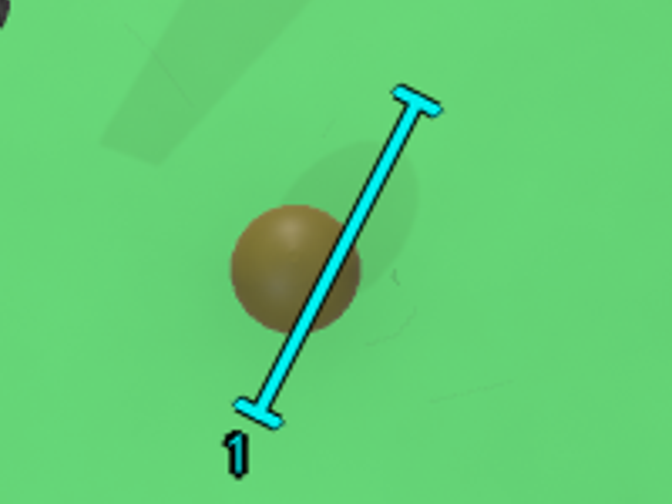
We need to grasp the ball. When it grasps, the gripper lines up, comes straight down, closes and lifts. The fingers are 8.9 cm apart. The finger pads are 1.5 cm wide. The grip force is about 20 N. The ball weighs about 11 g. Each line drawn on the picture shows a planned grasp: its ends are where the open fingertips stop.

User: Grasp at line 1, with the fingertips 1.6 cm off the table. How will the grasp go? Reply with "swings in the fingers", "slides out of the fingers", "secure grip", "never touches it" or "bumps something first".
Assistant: secure grip
